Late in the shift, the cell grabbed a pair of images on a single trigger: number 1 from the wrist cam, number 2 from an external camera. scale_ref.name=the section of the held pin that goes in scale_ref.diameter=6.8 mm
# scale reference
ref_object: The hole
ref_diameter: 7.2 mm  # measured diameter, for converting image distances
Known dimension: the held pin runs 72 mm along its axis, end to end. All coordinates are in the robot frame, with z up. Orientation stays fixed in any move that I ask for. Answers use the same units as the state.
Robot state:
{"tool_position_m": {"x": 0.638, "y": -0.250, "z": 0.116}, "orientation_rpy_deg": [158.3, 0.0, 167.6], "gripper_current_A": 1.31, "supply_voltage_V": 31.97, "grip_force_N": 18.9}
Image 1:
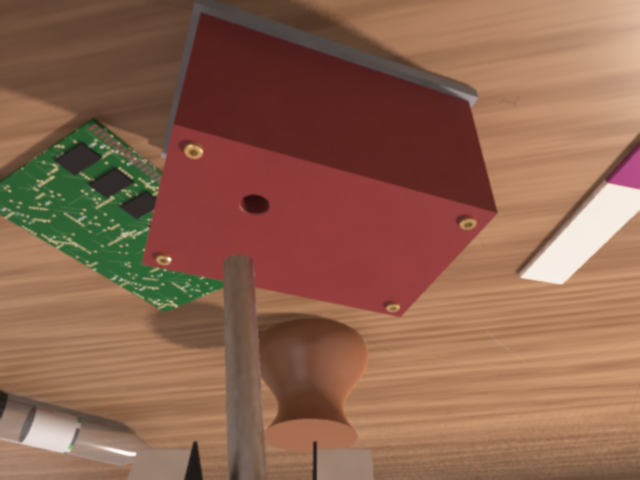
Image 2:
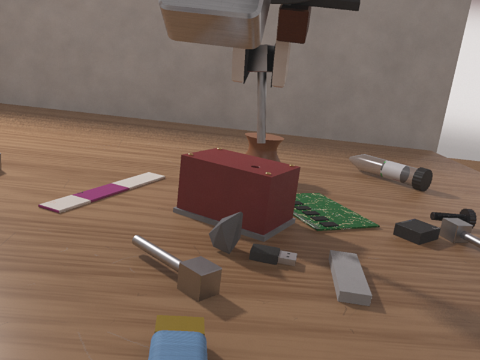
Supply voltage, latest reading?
31.97 V
